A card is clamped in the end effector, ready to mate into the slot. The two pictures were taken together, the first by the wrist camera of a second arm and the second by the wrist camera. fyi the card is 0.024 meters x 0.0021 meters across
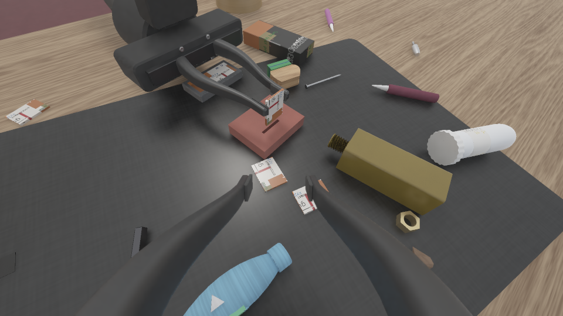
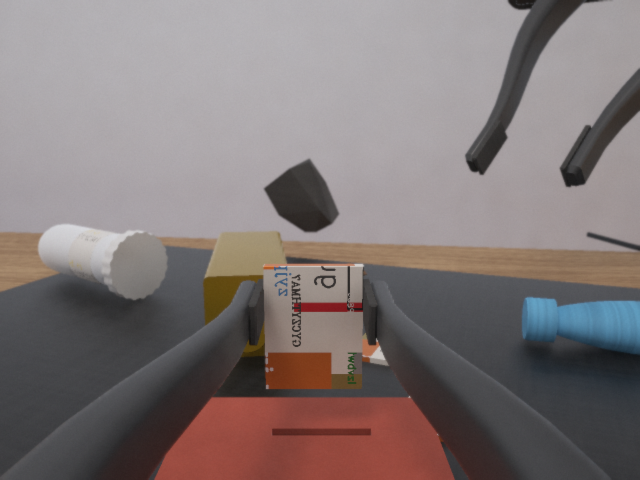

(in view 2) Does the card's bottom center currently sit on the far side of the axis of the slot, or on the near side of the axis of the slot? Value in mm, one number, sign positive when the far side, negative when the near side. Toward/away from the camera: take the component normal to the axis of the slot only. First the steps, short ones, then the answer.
View 2: bottom at [313, 387], slot at [321, 431]
View 1: bottom at [273, 119], slot at [270, 126]
Let g be the gap along the axis, d the offset away from view 2's camera, and s the offset to the right in view 2
s ≈ -1.9 mm
In view 2 it looks 10.5 mm out along the axis: 0.85 g + 0.52 d = 10.5
In view 1 it looks 7.2 mm out along the axis: 0.67 g - 0.49 d - 0.56 s = 7.2
Solving: g = 10.9 mm, d = 2.4 mm
Final answer: 2.4

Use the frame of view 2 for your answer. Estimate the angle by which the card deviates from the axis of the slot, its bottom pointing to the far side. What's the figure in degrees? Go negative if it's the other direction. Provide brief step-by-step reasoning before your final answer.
Bottom at [313, 387]
30 mm back along its center line: [313, 272]
If it were straight, that would be at [313, 272]
The difference has a component of 0.0 px to the near side
At about 1.11 px/mm, that's 0.0 / 1.11 = 0.0 mm
Its top leans asin(0.0 / 30) = 0° that way
Final answer: 0

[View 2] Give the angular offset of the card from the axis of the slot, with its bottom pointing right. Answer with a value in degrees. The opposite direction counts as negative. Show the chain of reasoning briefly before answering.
Bottom at [313, 387]
30 mm back along its center line: [313, 272]
If it were straight, that would be at [313, 272]
The difference has a component of 0.0 px left
At about 4.15 px/mm, that's 0.0 / 4.15 = 0.0 mm
Its top leans asin(0.0 / 30) = 0° that way
Final answer: 0

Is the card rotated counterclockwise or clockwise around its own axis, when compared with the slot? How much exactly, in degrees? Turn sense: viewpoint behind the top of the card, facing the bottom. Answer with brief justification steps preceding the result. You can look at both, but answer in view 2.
Across its bottom, its midline runs from [266, 387] to [361, 387]
Matched to the slot, that would run from [266, 387] to [361, 387]
So it's rolled about 0°
Final answer: 0°

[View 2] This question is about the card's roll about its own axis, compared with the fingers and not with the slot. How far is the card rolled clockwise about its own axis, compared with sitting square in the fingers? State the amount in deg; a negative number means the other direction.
0

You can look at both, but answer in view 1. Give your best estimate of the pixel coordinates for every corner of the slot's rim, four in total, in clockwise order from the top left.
[261, 132], [277, 119], [279, 120], [263, 133]

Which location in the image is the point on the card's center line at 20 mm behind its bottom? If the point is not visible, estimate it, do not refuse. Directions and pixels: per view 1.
[274, 104]

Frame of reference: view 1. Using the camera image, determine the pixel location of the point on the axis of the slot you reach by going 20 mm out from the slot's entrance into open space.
[271, 112]

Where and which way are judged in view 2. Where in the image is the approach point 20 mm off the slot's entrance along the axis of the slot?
[321, 358]

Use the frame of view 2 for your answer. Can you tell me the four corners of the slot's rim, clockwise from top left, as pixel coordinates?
[272, 428], [370, 428], [371, 435], [271, 435]

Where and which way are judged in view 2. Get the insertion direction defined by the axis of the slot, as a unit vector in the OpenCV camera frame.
[0.00, 0.98, 0.21]

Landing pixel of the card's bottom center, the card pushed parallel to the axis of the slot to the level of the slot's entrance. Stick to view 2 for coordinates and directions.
[313, 426]

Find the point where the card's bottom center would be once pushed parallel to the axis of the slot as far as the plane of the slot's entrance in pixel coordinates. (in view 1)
[273, 126]
